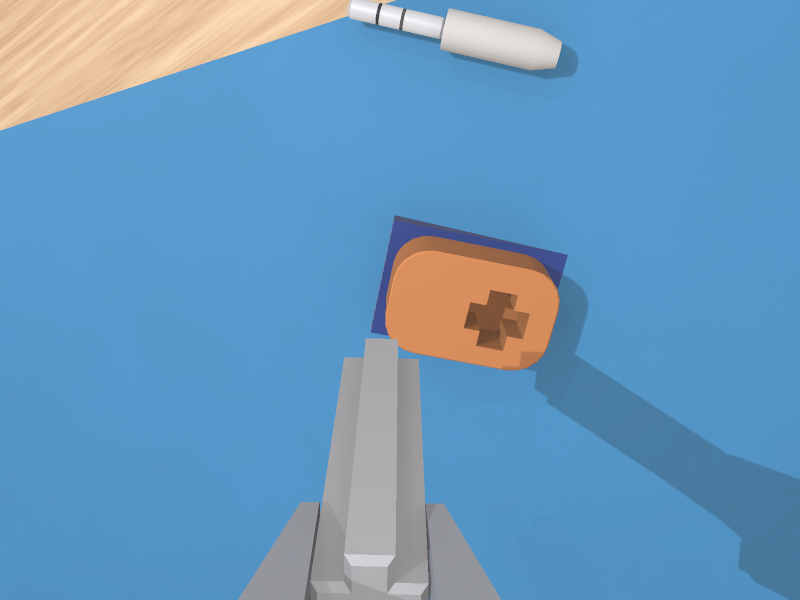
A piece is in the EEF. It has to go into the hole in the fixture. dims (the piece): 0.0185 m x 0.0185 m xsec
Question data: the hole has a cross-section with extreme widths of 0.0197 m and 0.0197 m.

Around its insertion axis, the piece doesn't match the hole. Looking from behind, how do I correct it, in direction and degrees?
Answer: Clockwise by 10°
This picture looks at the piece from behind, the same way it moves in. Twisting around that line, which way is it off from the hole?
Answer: Counterclockwise.
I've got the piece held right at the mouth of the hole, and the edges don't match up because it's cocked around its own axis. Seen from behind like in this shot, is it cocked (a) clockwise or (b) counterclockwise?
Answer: b
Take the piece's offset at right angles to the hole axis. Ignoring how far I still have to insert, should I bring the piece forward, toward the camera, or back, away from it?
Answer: I should bring it back.
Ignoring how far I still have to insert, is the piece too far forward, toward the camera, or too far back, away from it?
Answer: It's too far forward.
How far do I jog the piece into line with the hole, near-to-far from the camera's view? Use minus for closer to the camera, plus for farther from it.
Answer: +15 mm
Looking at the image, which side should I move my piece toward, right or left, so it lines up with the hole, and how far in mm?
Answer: Right, 34 mm
